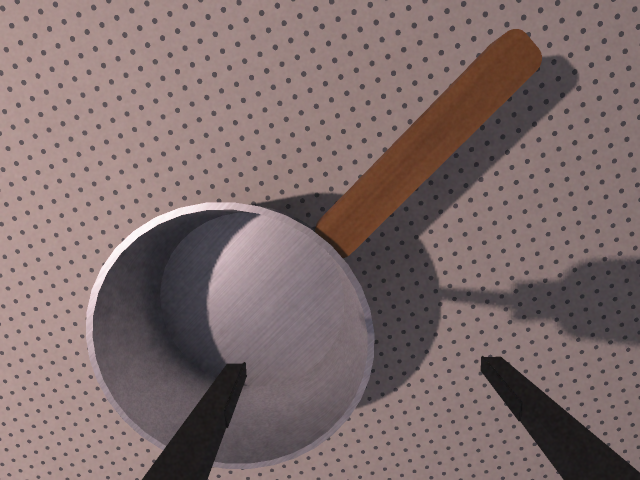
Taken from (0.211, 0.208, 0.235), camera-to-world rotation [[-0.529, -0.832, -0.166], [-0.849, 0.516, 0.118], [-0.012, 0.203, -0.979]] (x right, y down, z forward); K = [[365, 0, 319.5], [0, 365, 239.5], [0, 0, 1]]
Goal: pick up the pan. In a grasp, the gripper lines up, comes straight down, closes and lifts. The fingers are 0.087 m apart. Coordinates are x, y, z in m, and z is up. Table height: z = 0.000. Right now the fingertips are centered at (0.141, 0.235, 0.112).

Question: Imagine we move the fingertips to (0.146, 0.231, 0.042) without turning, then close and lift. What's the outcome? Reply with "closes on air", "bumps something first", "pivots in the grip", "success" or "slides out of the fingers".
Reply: pivots in the grip

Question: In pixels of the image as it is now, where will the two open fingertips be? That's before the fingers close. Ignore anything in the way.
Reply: (272, 290) and (429, 286)

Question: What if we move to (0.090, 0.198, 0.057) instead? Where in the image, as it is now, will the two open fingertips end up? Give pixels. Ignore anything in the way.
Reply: (378, 354) and (543, 349)

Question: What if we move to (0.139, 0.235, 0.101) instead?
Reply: (254, 357) and (471, 352)
